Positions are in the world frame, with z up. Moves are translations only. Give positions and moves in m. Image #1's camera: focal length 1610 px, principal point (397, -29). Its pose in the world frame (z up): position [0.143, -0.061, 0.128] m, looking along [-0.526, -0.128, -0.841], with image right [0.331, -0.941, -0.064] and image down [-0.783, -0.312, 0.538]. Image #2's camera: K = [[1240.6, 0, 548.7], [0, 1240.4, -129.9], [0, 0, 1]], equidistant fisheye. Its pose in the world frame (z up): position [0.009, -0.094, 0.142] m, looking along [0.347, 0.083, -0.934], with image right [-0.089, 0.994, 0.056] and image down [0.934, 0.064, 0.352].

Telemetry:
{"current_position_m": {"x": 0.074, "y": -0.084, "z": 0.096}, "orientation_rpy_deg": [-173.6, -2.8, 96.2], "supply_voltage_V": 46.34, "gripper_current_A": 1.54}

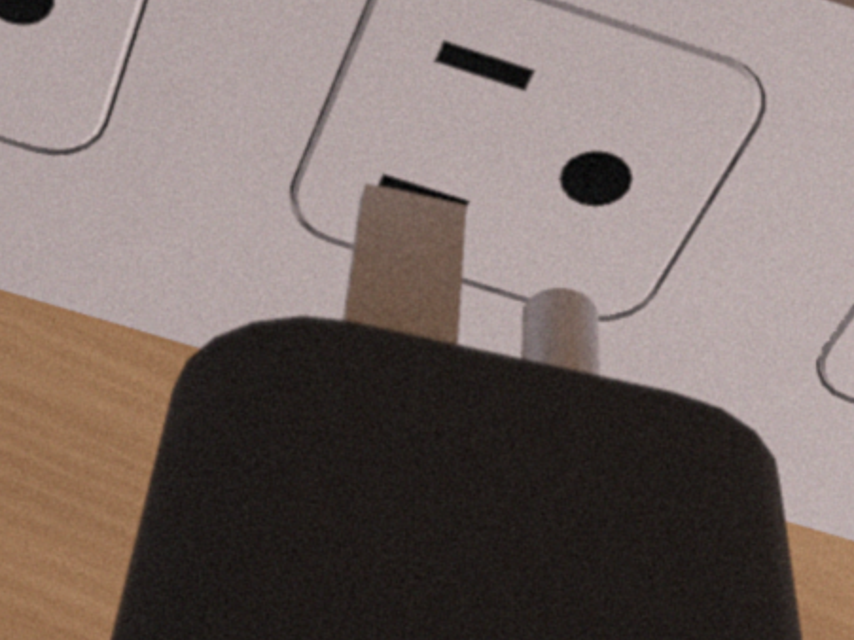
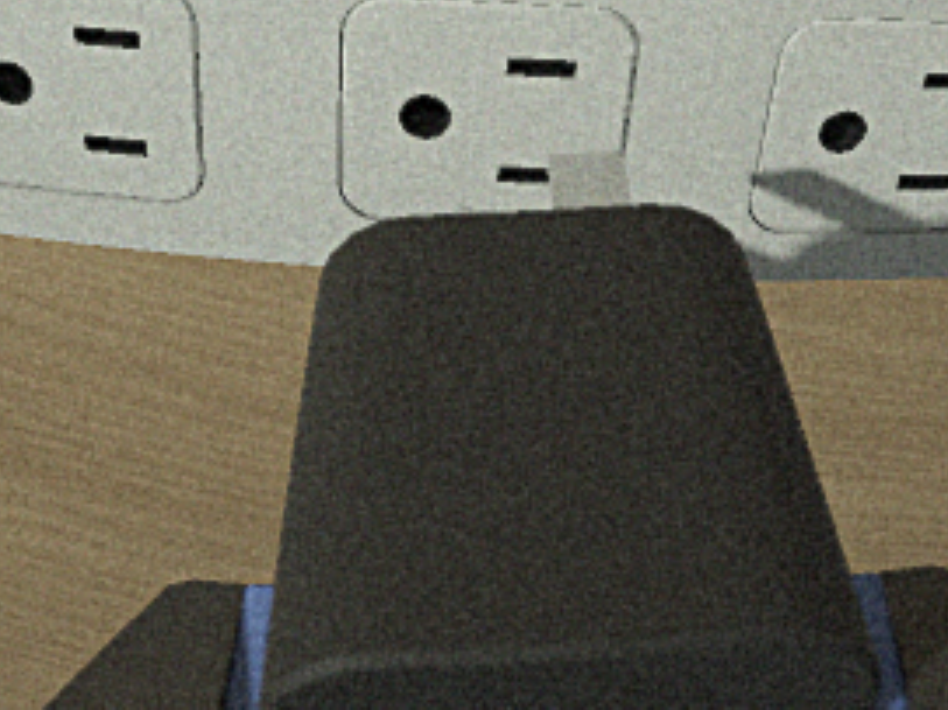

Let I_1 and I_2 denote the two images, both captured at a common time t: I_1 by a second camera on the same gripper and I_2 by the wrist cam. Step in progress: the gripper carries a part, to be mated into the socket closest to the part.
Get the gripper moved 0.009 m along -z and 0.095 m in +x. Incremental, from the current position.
{"x": 0.095, "y": 0.000, "z": -0.009}

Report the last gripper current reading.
1.54 A
